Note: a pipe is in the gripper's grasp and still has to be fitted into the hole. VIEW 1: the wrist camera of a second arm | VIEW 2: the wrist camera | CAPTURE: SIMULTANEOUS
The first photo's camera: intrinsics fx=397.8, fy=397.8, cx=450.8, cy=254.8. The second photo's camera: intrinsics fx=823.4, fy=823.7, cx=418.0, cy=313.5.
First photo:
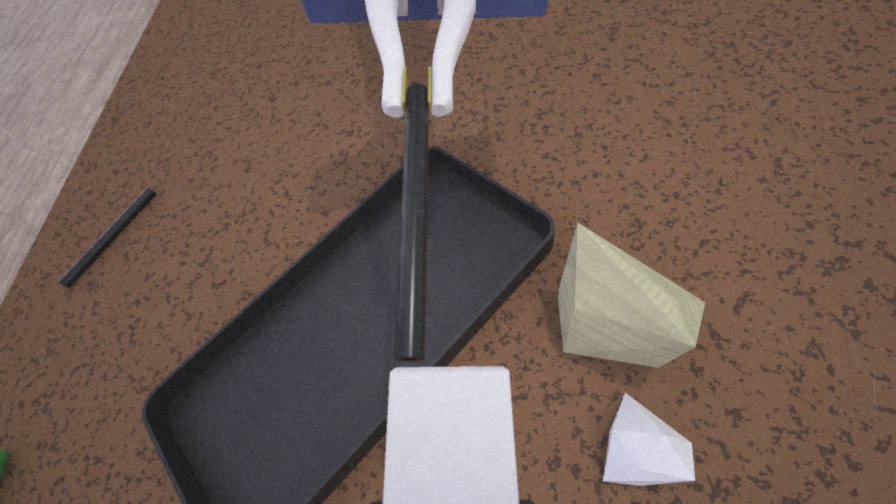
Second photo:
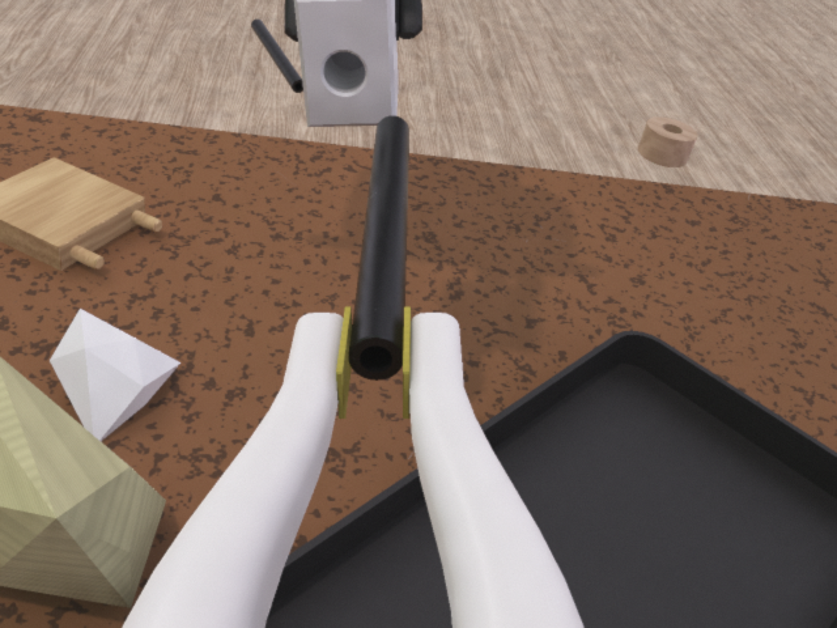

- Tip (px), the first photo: [409, 359]
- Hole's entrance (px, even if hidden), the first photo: [453, 380]
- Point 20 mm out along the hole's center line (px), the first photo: [452, 301]
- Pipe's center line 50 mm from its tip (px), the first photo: [414, 204]
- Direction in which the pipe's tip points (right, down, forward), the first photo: [0.01, 0.92, -0.40]
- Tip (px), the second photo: [392, 131]
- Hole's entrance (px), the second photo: [344, 73]
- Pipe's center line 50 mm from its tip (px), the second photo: [386, 218]
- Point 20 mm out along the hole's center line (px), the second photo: [338, 101]
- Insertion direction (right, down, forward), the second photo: [0.00, -0.57, 0.82]
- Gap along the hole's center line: 7.6 mm
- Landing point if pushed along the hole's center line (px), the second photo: [393, 120]
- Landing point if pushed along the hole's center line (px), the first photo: [408, 387]

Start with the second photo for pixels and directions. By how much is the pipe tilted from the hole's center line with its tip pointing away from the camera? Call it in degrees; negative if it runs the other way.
+2

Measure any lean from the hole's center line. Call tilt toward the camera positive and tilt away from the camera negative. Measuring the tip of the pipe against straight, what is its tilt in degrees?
-2°

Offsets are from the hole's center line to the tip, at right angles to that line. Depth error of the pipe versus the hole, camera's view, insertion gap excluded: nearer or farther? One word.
farther

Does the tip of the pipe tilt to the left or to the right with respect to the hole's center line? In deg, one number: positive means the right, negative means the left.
0

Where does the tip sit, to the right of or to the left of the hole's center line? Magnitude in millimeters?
Right, 14.2 mm
